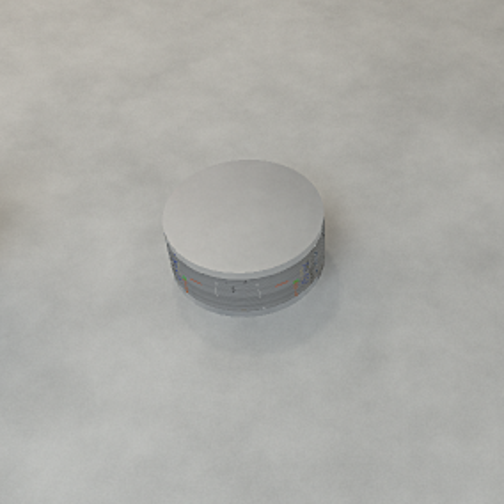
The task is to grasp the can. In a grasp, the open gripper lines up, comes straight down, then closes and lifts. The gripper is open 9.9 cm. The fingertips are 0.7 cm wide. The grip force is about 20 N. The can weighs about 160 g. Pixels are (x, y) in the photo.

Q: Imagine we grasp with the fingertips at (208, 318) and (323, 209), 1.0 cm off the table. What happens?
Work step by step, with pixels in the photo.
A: Way in: clear.
The fingers overlap it by 2.5 cm from their tips.
Width at the pads: 8.0 cm
Once gripped, the pads press on it about 15° from head-on.
Weight: about 160 g
Center of mass: (246, 236), 1.7 cm horizontally from the middle of where it's gripped
The pads can hold that.
Answer: It's held firmly, and lifts cleanly.
